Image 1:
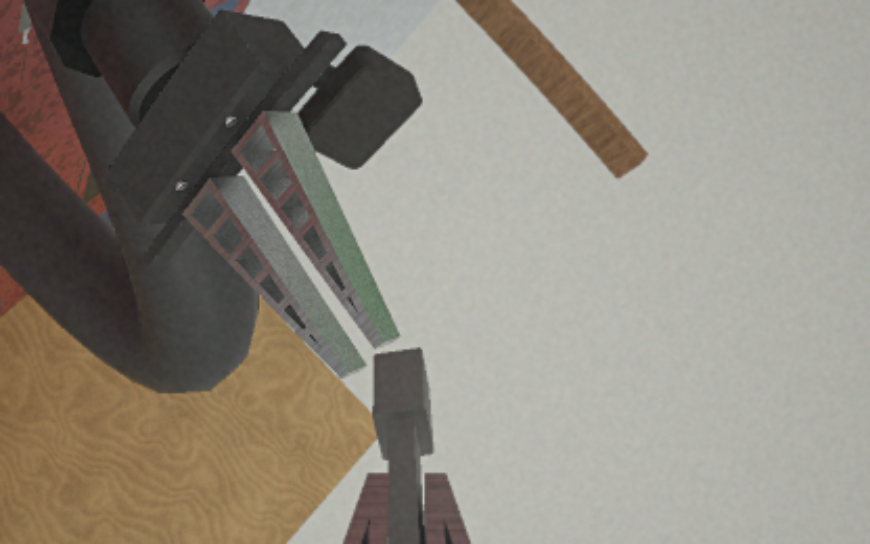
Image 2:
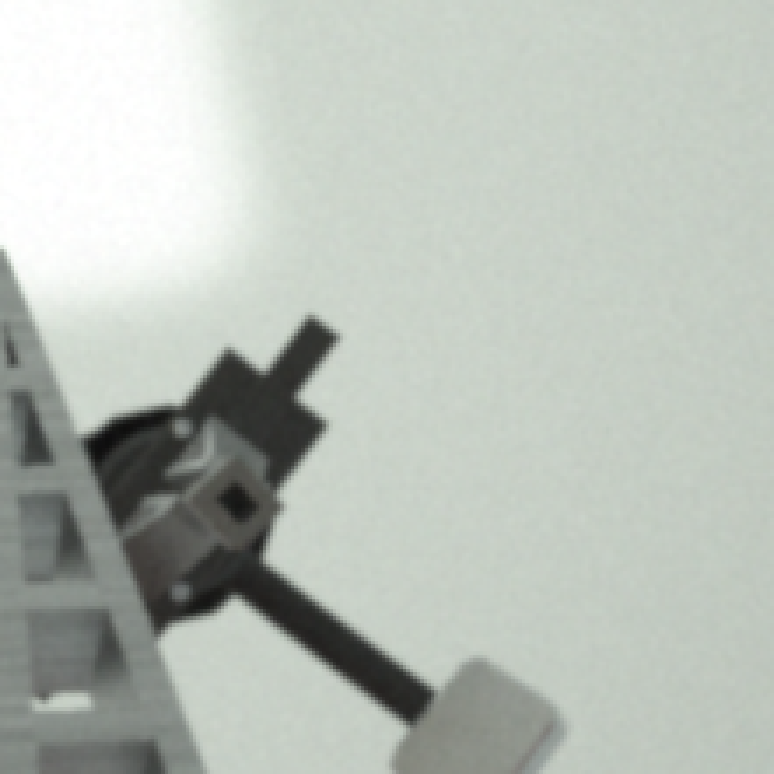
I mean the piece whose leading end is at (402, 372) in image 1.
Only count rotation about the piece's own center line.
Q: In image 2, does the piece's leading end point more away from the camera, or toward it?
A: Toward
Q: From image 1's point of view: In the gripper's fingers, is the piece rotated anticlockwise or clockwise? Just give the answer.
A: Anticlockwise
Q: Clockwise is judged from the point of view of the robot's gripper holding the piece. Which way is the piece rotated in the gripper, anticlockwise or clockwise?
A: Anticlockwise
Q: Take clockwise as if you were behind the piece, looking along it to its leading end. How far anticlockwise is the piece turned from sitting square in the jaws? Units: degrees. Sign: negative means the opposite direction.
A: 9.1
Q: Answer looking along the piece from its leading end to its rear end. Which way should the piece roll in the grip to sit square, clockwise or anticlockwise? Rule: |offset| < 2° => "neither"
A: Anticlockwise
